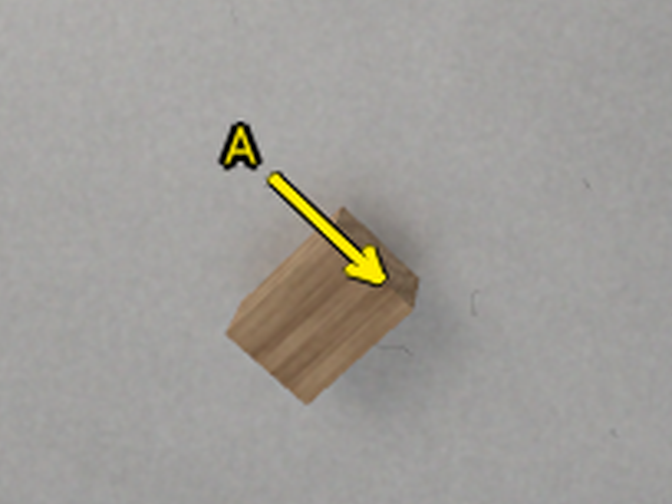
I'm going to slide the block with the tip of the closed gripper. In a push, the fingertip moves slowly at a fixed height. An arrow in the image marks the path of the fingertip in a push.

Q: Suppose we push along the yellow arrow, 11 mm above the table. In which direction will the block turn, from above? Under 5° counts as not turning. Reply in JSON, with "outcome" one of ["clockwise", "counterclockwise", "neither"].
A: {"outcome": "clockwise"}
